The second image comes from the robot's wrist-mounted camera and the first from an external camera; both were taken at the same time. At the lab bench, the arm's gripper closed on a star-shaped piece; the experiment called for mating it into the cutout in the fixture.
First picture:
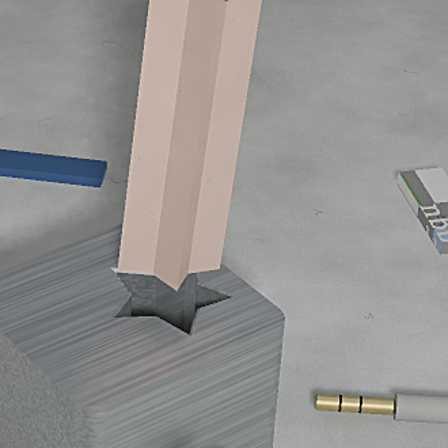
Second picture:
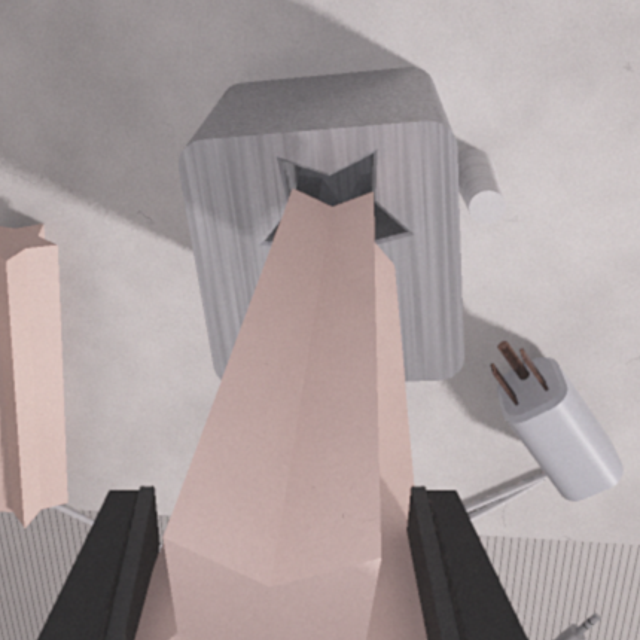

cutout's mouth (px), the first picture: (167, 293)
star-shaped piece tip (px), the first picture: (165, 260)
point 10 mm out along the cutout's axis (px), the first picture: (168, 269)
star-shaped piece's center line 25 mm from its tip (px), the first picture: (174, 195)
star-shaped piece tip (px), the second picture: (331, 242)
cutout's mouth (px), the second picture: (332, 216)
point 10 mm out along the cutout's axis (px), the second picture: (331, 230)
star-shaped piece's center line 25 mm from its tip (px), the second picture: (326, 277)
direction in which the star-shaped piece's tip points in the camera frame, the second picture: [0.11, -0.27, 0.96]
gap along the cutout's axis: 14.3 mm
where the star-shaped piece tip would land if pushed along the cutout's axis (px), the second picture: (333, 221)
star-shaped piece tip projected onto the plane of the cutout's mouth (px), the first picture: (163, 295)

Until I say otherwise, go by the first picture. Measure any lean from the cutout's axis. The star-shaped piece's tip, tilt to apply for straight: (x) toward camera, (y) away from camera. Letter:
y

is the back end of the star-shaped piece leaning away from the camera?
yes

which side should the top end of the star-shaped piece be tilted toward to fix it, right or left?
left

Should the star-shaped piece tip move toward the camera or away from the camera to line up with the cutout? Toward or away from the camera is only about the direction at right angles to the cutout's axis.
away

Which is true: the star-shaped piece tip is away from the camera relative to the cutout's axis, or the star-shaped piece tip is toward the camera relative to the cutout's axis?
toward

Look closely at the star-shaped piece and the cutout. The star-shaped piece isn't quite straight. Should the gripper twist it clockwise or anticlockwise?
anticlockwise

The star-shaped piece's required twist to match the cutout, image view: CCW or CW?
CCW

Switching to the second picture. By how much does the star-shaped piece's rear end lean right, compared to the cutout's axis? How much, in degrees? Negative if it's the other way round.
-1
